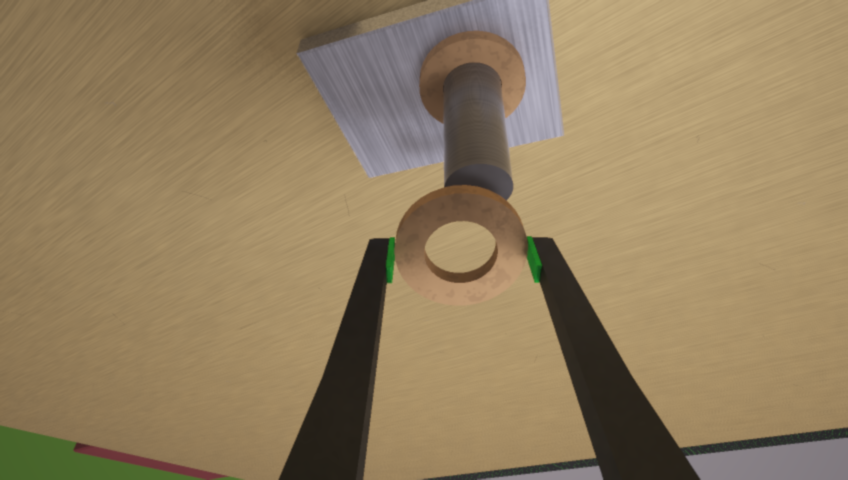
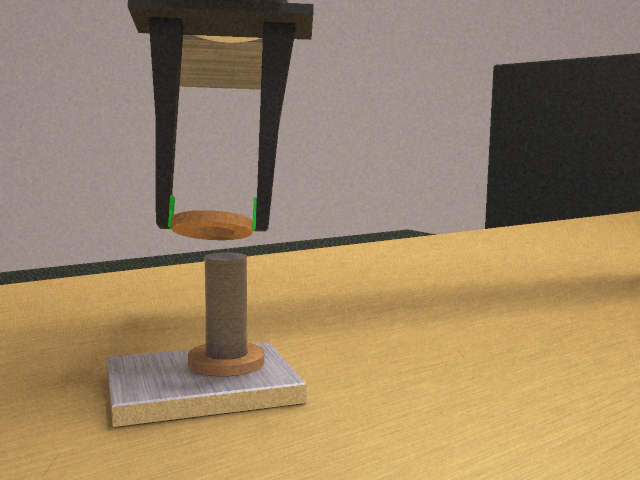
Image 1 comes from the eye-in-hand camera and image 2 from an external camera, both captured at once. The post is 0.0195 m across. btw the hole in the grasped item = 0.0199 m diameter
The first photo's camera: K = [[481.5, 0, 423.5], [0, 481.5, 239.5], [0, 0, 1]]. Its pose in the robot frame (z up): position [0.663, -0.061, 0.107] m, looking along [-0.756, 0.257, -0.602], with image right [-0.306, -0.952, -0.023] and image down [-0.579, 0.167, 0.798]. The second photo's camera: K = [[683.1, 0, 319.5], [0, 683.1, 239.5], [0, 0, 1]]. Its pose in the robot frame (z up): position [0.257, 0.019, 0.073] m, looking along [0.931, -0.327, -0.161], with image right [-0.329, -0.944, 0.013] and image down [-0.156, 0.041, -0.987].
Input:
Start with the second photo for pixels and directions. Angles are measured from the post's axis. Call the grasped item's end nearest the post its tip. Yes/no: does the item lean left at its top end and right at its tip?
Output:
no
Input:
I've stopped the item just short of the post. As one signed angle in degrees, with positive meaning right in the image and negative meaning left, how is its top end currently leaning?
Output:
3.3°
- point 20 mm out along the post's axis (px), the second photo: (225, 213)
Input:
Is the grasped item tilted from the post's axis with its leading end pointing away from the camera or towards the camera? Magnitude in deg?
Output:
towards, 21.5 degrees
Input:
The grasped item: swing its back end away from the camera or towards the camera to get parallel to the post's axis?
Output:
towards
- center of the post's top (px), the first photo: (478, 189)
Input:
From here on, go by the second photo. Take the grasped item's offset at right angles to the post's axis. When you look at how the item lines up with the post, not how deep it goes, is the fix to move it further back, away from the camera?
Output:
Yes
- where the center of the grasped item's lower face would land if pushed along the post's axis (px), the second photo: (212, 259)
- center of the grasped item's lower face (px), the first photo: (459, 243)
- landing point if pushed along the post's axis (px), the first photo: (458, 208)
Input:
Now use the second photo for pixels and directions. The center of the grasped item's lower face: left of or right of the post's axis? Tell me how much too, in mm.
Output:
left, 6.0 mm
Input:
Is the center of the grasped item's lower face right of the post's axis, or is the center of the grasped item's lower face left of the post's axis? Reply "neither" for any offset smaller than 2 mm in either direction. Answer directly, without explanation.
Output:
left
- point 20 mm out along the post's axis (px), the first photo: (482, 246)
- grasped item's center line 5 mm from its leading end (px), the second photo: (212, 220)
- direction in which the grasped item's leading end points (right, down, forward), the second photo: [-0.02, 0.98, -0.22]
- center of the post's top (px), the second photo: (225, 256)
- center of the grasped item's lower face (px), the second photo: (212, 231)
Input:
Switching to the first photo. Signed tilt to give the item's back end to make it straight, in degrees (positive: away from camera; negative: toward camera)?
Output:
+21.5°
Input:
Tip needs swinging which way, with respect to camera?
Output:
Toward the camera.
